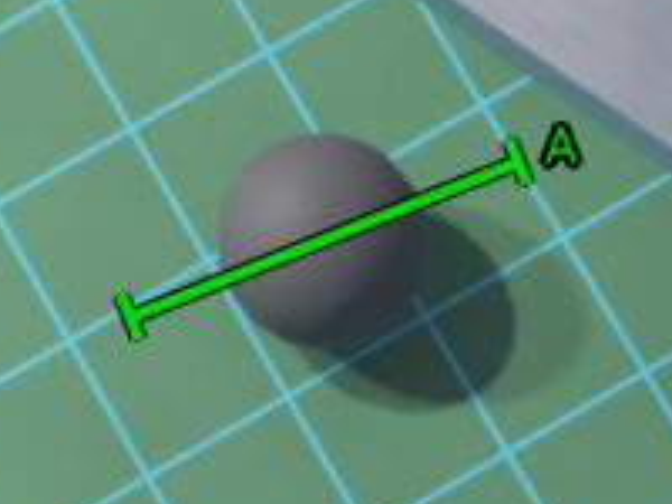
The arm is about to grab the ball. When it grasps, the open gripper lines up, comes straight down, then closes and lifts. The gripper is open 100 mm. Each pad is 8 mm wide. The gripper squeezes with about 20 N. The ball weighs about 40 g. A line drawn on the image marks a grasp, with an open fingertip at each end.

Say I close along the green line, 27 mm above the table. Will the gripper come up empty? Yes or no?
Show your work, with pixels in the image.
Open fingertips: (130, 317) and (518, 162)
Way in: clear.
The fingers overlap it by 24 mm from their tips.
Width at the pads: 49 mm
Once gripped, the pads press on it about 10° from head-on.
Weight: about 40 g
Center of mass: (323, 242), 1 mm horizontally from the middle of where it's gripped
The pads can hold that.
Answer: No
